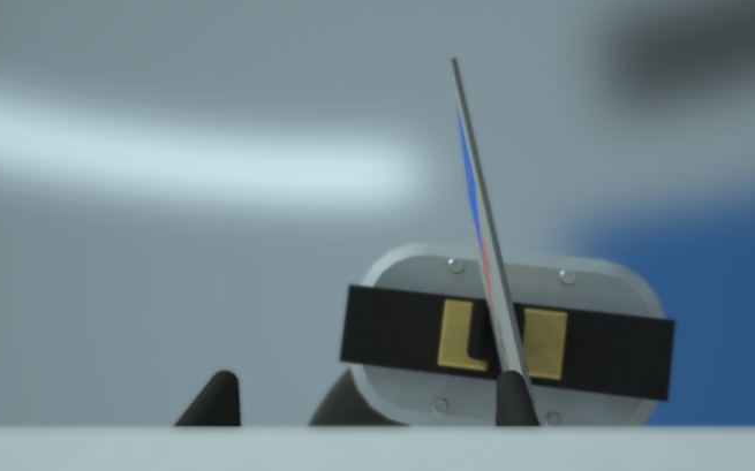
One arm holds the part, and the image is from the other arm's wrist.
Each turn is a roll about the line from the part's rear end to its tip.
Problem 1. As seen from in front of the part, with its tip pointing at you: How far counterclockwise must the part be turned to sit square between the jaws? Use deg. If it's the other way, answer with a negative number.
-19
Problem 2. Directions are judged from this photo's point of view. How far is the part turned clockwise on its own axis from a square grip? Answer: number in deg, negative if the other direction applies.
-19
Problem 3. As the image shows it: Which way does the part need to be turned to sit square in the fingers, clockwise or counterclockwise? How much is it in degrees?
Clockwise, 19 deg
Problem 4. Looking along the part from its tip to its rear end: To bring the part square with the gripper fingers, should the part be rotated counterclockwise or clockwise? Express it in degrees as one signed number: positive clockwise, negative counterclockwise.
19
